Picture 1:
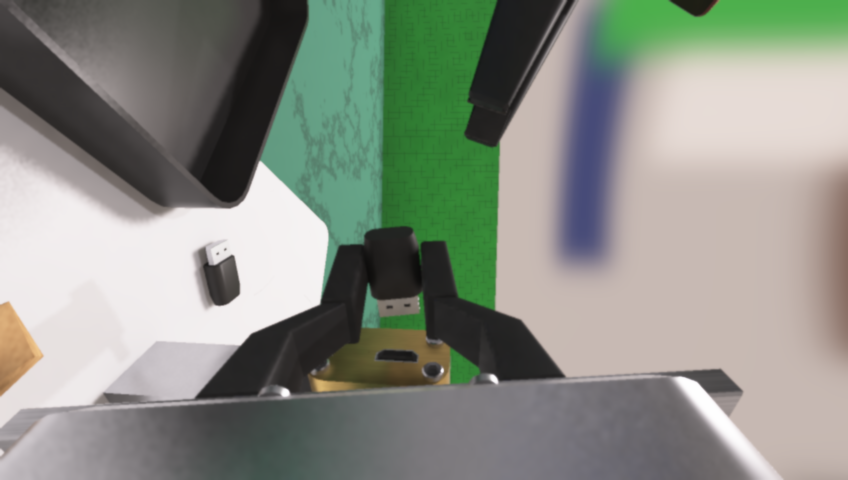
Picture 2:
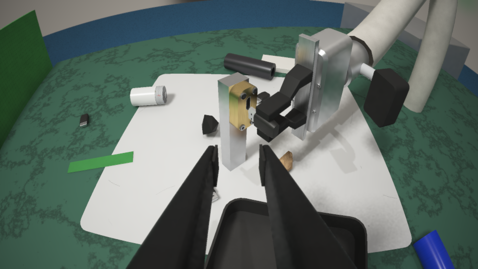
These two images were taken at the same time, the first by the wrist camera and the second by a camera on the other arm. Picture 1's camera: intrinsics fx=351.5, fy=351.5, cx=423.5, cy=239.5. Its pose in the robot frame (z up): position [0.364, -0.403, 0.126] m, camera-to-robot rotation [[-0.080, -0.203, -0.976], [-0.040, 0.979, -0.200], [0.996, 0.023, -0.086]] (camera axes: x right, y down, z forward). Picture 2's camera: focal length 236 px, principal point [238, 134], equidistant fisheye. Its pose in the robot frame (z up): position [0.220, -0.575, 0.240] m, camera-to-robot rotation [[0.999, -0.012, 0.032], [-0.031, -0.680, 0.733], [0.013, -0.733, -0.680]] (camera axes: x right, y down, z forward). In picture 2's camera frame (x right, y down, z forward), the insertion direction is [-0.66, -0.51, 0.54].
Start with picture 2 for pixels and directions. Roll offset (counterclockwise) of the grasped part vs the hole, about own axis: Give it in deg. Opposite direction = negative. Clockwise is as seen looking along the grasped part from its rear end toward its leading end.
8
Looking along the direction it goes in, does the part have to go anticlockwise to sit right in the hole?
No
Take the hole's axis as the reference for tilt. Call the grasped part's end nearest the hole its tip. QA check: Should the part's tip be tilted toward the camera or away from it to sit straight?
The tip should be tilted 3° away from the camera.
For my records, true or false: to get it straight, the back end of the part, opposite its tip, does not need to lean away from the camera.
True
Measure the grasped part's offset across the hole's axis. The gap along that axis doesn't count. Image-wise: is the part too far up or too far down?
Too far down
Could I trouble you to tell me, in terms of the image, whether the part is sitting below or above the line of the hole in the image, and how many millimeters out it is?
Below, 6.5 mm
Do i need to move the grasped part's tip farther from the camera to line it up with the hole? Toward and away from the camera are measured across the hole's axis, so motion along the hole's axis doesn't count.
Yes
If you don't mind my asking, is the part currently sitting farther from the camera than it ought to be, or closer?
closer
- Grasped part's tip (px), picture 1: [399, 311]
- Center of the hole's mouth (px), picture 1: [397, 355]
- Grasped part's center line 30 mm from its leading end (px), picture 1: [389, 237]
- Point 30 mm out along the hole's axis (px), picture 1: [391, 285]
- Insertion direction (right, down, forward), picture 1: [0.02, 0.88, 0.47]
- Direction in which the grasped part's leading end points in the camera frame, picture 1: [0.08, 0.87, 0.48]
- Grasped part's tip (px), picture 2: [249, 113]
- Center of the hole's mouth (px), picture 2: [248, 103]
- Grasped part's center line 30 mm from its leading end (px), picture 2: [274, 130]
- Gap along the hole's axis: 12.1 mm
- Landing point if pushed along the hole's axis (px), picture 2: [241, 107]
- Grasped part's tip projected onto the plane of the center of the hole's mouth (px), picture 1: [401, 336]
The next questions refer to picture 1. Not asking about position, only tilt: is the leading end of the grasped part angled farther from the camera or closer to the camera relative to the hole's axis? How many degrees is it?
Farther, 1°
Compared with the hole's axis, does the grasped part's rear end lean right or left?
Left
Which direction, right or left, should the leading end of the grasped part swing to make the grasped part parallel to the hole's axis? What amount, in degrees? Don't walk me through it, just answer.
Left, 3°
